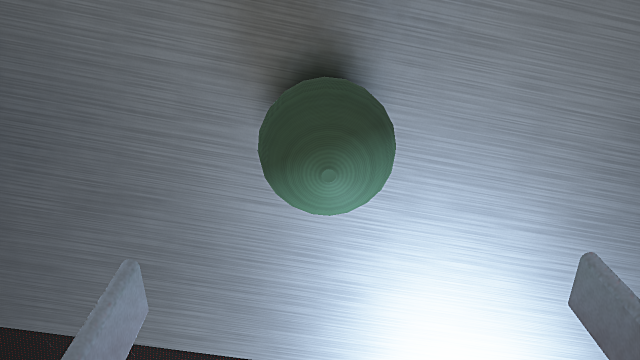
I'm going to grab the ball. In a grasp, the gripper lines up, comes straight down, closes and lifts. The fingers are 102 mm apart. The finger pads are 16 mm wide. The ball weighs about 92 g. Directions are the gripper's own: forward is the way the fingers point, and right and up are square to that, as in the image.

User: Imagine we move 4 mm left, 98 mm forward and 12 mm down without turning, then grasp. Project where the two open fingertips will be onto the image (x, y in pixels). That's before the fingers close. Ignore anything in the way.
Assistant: (214, 167) and (445, 164)

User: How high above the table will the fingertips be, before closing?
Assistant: 57 mm

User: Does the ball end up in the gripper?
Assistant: No.

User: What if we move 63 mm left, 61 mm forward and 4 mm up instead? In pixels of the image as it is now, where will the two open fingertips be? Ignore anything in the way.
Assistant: (20, 168) and (310, 164)

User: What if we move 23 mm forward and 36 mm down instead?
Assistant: (188, 332) and (509, 327)

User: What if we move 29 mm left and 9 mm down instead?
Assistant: (34, 318) and (448, 311)

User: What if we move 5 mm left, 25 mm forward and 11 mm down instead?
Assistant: (160, 263) and (503, 258)

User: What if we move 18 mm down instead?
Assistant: (157, 343) and (556, 337)
